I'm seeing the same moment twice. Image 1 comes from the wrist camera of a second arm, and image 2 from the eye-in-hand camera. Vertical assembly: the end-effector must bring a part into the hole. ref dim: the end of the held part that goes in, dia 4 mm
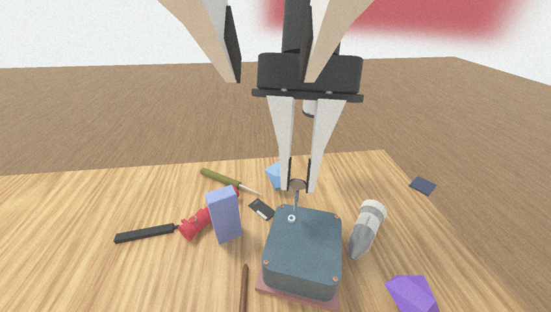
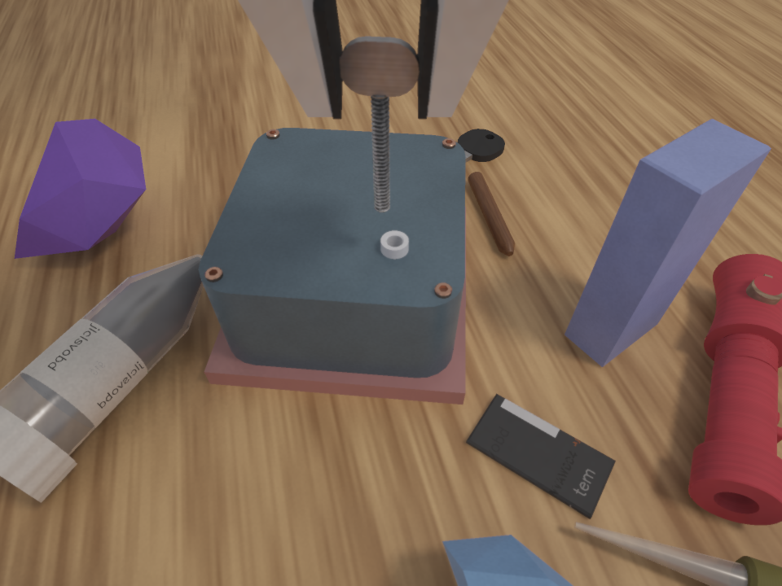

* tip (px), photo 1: (295, 209)
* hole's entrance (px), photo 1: (291, 217)
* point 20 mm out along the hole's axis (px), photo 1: (292, 204)
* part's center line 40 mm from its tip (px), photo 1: (298, 180)
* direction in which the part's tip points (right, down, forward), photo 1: [0.00, 0.80, 0.60]
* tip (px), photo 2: (382, 207)
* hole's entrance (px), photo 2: (394, 240)
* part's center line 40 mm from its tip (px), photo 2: (379, 46)
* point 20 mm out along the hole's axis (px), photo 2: (395, 179)
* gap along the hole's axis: 12.0 mm
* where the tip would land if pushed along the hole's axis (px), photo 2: (382, 242)
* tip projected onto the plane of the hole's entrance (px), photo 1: (294, 217)
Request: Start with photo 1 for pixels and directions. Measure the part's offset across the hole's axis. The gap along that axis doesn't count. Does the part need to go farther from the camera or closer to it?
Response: Closer to the camera, by 0.8 mm.
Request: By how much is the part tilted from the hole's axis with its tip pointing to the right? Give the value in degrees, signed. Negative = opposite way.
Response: 0
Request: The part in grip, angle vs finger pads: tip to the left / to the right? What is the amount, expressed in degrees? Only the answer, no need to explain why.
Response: 0°
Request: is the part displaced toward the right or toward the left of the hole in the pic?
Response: toward the right
